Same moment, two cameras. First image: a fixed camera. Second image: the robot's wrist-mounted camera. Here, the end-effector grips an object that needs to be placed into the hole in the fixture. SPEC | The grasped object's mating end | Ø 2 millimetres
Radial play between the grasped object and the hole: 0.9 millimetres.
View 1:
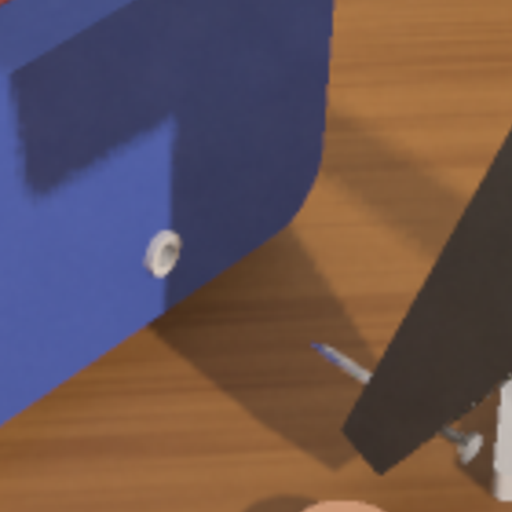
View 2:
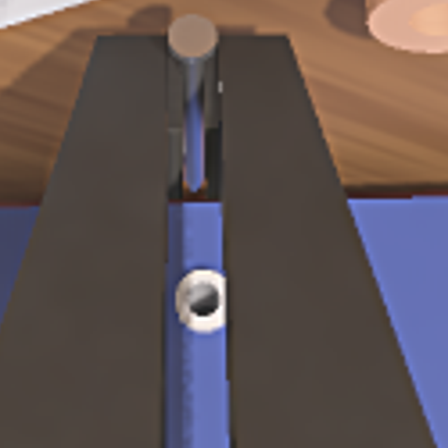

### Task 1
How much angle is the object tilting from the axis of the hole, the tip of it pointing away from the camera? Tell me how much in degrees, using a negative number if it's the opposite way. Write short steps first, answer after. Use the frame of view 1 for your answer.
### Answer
If it were straight, the object would be seen about 63° from end-on
It's seen about 67° from end-on
Its tail end leans 67 - 63 = 4° further from the camera, so its tip points nearer to the camera
So: -4

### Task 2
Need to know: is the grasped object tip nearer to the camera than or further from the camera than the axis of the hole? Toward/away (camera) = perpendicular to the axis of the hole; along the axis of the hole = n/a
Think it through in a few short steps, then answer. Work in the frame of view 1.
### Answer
View 1: tip at (312, 343), hole at (166, 255)
View 2: tip at (194, 191), hole at (203, 299)
Let g be the gap along the axis, d the offset away from view 1's camera, and s the offset downward in view 1
s ≈ 2.5 mm
In view 1 it looks 24.2 mm out along the axis: 0.87 g + 0.49 d = 24.2
In view 2 it looks 0.4 mm across the axis (right is positive): -0.7 d + 0.72 s = 0.4
Solving: g = 26.7 mm, d = 2.0 mm
So: further

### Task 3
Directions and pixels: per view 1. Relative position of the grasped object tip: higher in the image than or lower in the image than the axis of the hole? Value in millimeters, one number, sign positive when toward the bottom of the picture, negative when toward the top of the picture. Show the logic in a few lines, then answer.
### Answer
Tip at (312, 343), hole at (166, 255)
Gap along the axis ≈ 26.6 mm
Pushed straight in, it lands at (165, 273)
Its miss has a component of 17.3 px toward the bottom of the picture
Scale that way ≈ 6.93 px/mm
Offset = 17.3 / 6.93 = 2.5 mm
So: 2.5
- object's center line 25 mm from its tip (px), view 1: (449, 434)
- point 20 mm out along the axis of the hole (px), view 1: (276, 306)
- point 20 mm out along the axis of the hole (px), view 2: (196, 243)
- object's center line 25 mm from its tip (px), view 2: (192, 59)
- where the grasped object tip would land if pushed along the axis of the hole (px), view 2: (203, 270)
